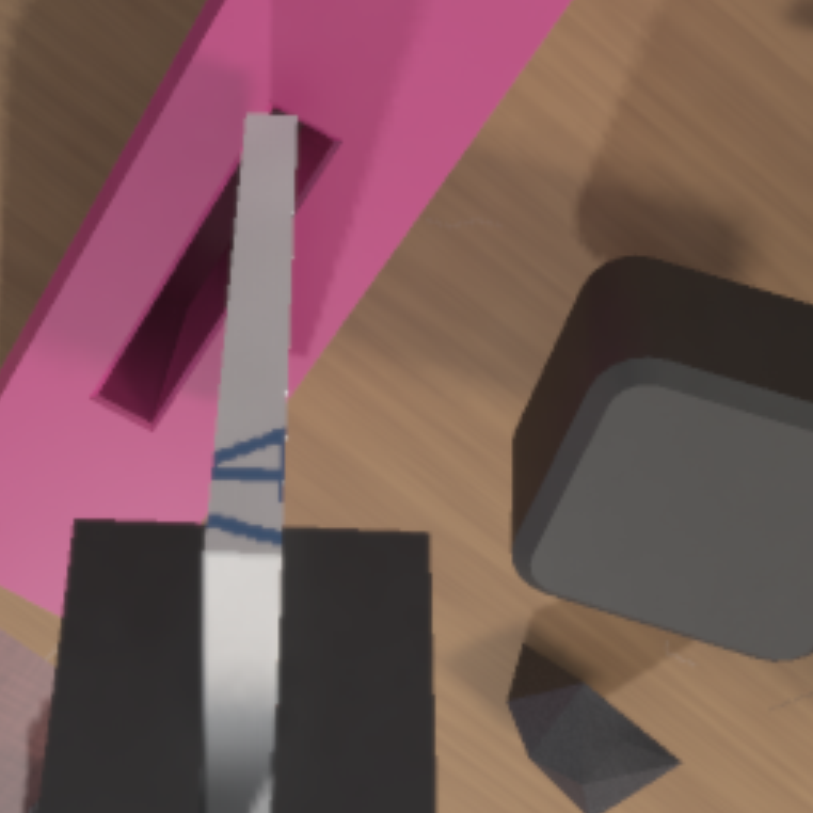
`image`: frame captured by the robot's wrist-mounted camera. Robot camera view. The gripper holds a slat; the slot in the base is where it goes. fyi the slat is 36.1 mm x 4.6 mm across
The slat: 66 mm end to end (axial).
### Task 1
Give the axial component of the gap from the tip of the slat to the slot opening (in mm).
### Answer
5.6 mm

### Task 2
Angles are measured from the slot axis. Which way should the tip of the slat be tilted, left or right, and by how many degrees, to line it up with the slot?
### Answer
Right, 5 degrees

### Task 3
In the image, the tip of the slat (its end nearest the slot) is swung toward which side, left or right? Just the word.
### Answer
left

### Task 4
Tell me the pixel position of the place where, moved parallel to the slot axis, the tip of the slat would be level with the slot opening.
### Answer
[273, 262]

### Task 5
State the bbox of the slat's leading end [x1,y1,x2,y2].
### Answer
[240, 113, 297, 444]

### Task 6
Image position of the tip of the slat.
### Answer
[267, 288]

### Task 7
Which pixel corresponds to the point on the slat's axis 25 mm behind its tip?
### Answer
[258, 431]

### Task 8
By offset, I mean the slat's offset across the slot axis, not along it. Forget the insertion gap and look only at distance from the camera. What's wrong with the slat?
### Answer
Too close to the camera.

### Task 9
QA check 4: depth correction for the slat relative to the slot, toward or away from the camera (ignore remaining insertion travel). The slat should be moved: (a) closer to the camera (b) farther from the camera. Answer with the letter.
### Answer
b

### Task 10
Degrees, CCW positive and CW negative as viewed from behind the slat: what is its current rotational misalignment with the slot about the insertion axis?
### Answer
28°

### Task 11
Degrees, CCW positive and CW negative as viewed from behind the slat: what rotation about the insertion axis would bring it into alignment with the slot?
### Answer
-28°

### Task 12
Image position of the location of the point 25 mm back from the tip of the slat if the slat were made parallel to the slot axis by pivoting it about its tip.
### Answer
[232, 428]

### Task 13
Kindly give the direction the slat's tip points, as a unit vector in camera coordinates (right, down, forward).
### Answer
[0.14, -0.57, 0.81]

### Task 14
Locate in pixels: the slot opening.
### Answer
[207, 278]
